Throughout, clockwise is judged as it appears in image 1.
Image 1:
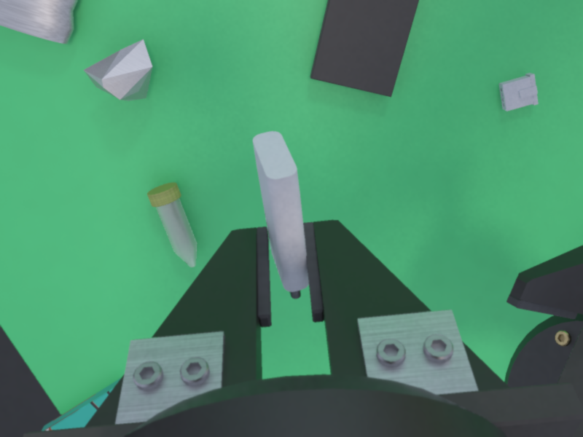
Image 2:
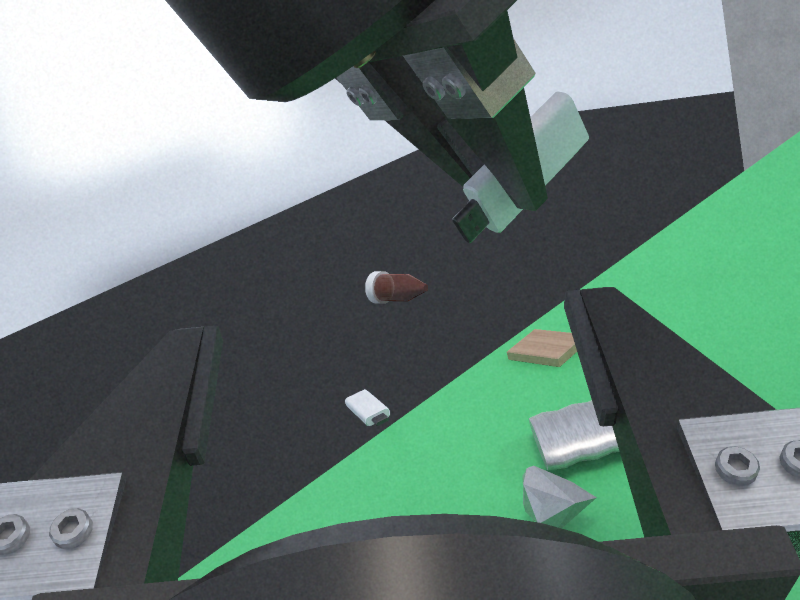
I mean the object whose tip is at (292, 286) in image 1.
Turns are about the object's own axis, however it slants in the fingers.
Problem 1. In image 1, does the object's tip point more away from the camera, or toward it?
Away
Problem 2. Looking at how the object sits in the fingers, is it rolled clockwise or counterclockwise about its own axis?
Counterclockwise
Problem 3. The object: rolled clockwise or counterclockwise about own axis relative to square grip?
Counterclockwise
